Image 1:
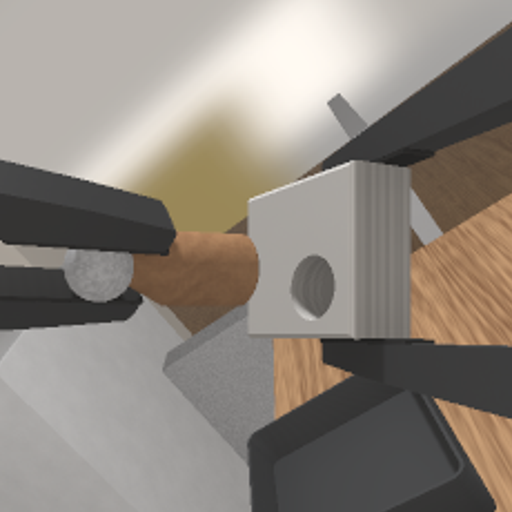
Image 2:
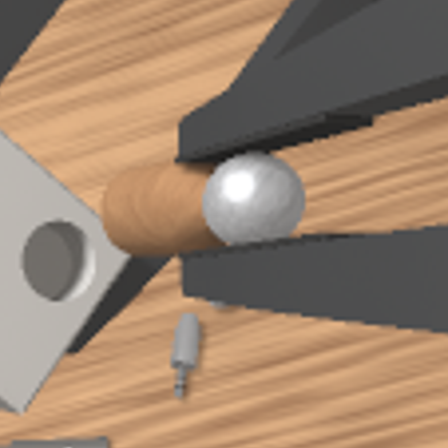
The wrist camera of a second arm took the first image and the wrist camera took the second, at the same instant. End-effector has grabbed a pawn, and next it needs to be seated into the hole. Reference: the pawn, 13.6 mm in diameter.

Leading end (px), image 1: x=241, y=270
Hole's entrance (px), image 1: x=311, y=287
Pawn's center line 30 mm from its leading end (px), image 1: x=88, y=266
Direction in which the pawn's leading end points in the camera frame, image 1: [0.94, -0.01, 0.34]
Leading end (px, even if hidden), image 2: x=139, y=211
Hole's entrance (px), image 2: x=59, y=261
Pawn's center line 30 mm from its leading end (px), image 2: x=262, y=200
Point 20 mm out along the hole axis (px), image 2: x=118, y=254
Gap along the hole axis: 22.2 mm
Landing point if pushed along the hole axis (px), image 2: x=71, y=224
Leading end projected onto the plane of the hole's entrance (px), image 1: x=333, y=275
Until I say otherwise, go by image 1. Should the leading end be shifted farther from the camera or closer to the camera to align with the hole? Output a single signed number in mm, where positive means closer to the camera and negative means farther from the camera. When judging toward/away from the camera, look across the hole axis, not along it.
-6.2
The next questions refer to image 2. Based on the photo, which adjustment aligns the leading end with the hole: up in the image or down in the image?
Down
